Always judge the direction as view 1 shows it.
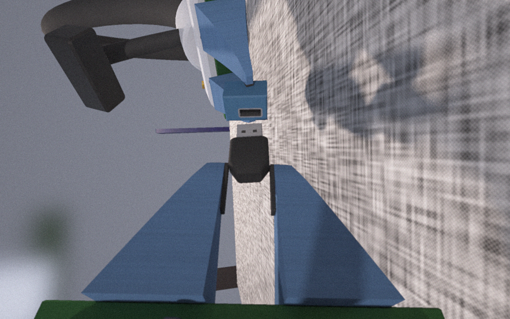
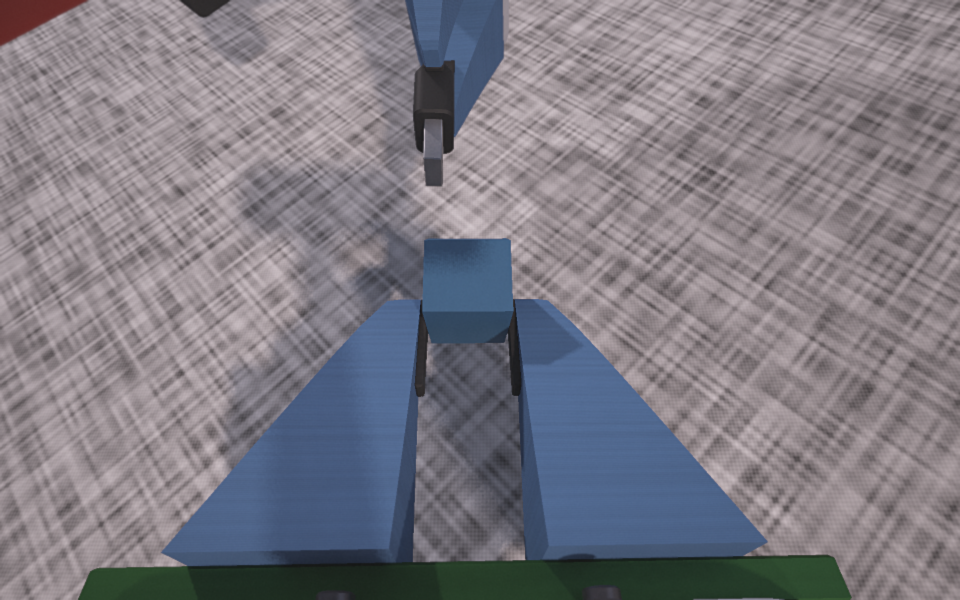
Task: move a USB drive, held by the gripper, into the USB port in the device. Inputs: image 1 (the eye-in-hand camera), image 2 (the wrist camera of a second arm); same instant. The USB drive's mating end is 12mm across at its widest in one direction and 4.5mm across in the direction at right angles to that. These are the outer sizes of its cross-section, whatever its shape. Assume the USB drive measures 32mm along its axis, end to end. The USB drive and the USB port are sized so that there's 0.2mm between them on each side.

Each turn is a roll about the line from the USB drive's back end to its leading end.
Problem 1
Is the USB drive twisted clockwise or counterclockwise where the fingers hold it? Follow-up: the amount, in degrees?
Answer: 7° counterclockwise
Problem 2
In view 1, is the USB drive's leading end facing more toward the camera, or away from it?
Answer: away
